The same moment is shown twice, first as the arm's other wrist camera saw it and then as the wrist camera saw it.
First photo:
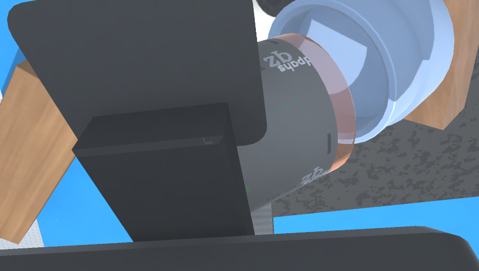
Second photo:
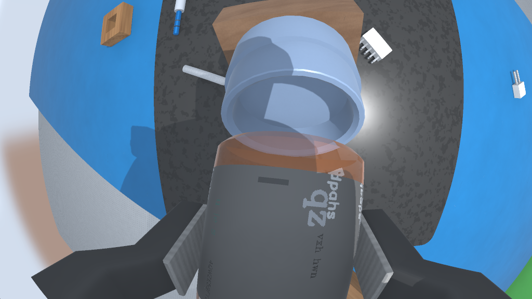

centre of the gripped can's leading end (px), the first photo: (305, 103)
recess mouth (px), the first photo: (320, 78)
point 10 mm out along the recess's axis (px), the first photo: (303, 89)
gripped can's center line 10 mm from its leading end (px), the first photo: (282, 113)
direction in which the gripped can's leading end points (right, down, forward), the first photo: [0.87, -0.35, 0.35]
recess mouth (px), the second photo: (292, 126)
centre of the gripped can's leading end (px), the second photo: (290, 156)
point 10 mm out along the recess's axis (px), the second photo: (292, 147)
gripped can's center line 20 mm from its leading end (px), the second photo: (283, 216)
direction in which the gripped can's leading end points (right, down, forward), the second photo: [0.14, -0.95, 0.27]
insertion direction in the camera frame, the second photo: [0.09, -0.89, 0.45]
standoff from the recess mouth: 17 mm
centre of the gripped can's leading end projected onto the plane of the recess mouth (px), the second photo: (291, 114)
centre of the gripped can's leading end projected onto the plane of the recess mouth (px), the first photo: (336, 82)
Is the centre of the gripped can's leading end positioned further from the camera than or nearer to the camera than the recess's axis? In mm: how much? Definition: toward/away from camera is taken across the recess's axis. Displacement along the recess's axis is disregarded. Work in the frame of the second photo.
nearer, 8 mm
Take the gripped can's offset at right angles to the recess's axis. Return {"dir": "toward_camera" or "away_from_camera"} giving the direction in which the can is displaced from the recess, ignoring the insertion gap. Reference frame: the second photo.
{"dir": "toward_camera"}
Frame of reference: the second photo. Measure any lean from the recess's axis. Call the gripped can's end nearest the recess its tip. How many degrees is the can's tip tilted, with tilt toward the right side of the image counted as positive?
4°
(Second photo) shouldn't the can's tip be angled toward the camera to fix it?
no
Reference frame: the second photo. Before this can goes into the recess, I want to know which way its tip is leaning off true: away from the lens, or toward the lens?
Toward the lens
